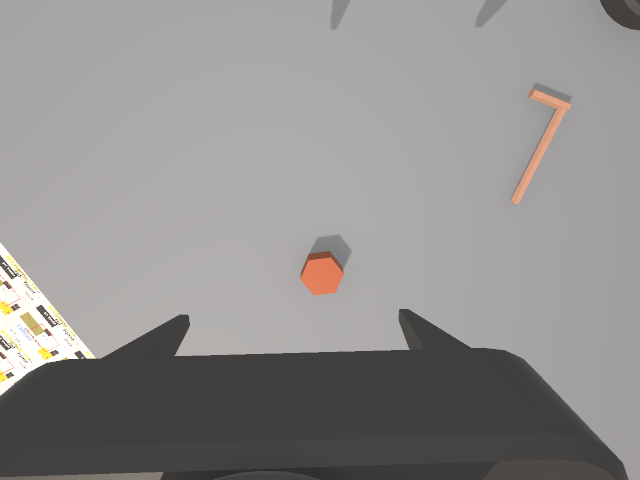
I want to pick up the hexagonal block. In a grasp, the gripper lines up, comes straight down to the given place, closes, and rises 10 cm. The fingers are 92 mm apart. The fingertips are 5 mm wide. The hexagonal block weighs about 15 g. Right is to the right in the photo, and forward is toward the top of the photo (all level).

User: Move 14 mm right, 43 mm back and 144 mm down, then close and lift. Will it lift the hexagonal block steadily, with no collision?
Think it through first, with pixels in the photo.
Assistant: Open fingertips: (267, 278) and (372, 275)
Their height above the table: 10 mm
Way in: clear.
The fingers overlap it by 7 mm from their tips.
Width at the pads: 36 mm
Once gripped, the pads press on it about 10° from head-on.
Weight: about 15 g
Center of mass: (321, 272), 4 mm horizontally from the middle of where it's gripped
The pads can hold that.
Answer: Yes

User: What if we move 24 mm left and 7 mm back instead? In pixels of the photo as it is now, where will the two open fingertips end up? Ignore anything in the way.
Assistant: (136, 333) and (344, 328)

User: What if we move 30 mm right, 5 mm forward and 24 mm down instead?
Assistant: (264, 285) and (446, 281)

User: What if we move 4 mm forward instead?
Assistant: (188, 312) and (399, 306)

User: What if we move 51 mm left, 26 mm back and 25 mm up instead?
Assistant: (42, 413) and (280, 406)

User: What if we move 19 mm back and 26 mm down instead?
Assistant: (210, 326) and (384, 321)

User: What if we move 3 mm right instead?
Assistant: (197, 319) and (406, 314)

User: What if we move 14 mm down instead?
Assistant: (199, 304) and (391, 299)

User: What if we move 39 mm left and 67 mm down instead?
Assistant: (163, 265) and (311, 261)
